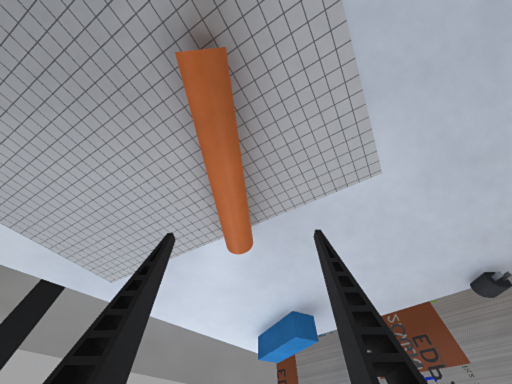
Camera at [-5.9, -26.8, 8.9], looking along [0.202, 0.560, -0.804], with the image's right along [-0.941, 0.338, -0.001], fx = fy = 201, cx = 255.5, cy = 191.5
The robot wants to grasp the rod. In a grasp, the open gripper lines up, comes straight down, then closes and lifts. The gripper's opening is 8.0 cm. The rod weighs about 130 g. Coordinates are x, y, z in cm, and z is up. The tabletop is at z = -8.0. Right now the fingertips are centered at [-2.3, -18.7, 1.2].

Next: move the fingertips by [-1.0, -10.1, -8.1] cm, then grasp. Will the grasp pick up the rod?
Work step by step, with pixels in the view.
Open fingertips: [138, 24] and [269, 18]
Their height above the table: 1.1 cm
Way in: clear.
Between the pads: nothing. They close 1.0 cm to the side of it.
Answer: No.

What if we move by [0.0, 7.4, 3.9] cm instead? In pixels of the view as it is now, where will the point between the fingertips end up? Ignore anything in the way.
[285, 358]

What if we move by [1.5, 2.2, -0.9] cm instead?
[235, 249]

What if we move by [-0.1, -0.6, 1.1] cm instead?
[239, 243]

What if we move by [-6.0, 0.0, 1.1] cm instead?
[363, 223]

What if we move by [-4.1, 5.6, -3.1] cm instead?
[317, 238]

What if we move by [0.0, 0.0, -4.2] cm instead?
[246, 191]

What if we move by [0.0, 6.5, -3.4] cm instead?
[272, 251]

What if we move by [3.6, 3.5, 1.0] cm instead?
[212, 291]
